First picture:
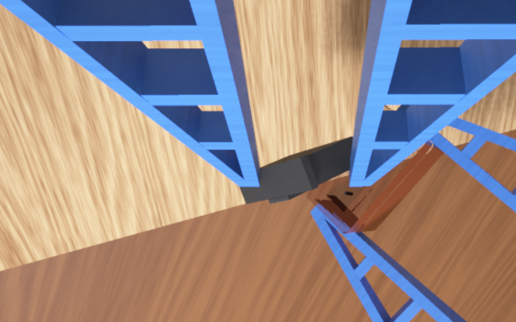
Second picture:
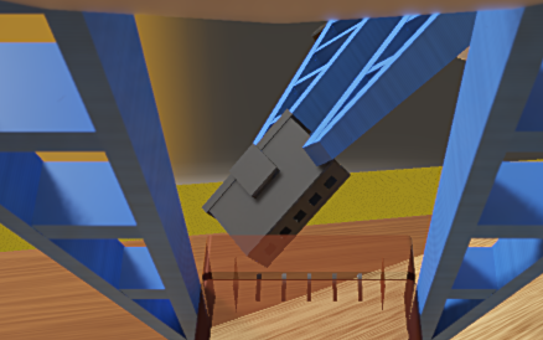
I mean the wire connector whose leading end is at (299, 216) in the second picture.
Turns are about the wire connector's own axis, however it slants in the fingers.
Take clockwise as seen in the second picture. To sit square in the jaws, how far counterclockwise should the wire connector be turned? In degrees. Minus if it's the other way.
29.0
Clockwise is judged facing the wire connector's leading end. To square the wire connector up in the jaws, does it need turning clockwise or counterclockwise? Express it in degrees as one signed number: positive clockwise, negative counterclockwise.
-29.0
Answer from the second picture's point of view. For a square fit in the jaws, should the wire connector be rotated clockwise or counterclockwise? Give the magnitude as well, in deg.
Counterclockwise, 29.0°
